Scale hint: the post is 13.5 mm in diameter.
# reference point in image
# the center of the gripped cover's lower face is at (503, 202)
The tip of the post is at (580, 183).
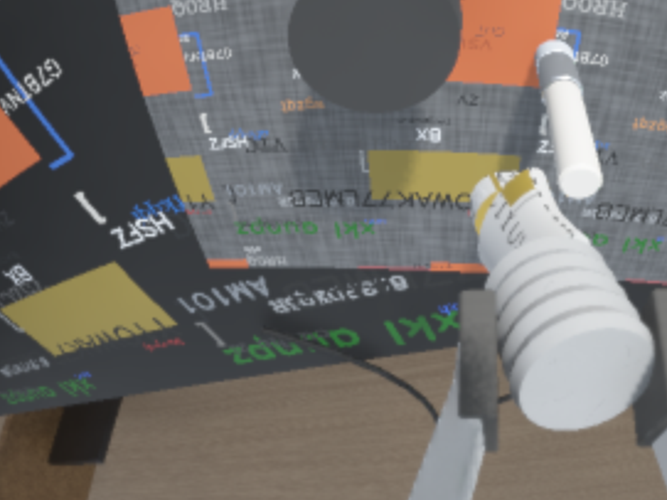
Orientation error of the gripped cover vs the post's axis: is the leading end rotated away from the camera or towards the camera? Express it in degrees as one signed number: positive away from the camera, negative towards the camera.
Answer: 12
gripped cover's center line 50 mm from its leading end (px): (552, 304)
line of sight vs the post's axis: 40°
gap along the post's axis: 4.8 mm
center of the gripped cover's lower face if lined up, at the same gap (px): (582, 194)
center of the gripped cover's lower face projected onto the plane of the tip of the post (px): (503, 191)
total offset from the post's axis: 23.3 mm
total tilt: 17°
